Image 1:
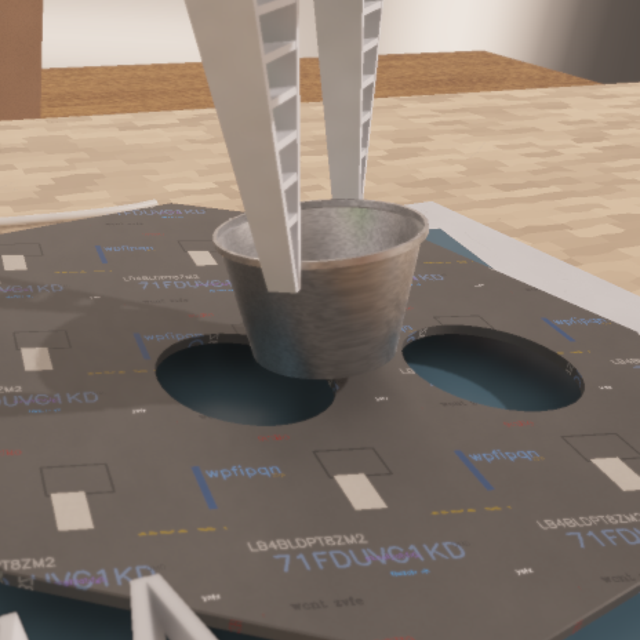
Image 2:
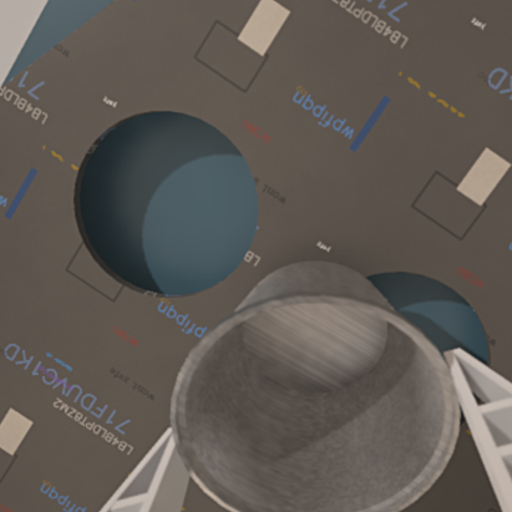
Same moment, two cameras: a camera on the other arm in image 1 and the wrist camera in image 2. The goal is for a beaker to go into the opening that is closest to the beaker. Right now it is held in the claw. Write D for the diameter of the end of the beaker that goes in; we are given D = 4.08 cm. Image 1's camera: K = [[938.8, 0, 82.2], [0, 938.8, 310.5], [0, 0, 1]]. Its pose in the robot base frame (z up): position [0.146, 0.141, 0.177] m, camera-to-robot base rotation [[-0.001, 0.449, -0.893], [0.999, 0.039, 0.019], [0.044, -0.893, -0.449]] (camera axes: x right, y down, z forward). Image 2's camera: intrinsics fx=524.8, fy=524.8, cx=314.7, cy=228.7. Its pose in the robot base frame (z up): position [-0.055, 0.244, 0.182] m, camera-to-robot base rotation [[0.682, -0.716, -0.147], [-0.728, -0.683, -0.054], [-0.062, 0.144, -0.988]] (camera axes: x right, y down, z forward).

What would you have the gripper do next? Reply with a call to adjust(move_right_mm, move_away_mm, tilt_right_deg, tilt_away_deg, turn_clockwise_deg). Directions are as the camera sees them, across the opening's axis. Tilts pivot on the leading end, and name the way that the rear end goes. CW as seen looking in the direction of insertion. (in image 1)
adjust(-21.0, -13.5, 11, -3, 0)
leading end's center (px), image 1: (323, 349)
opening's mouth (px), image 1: (244, 375)
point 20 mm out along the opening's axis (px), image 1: (253, 314)
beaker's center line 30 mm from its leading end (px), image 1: (318, 252)
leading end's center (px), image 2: (315, 330)
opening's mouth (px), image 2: (396, 362)
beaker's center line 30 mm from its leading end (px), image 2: (315, 402)
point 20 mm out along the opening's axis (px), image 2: (403, 394)
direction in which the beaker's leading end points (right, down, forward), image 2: [0.00, -0.34, 0.94]
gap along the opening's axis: 6 mm
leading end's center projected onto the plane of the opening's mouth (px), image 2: (316, 323)
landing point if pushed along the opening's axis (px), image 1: (320, 365)
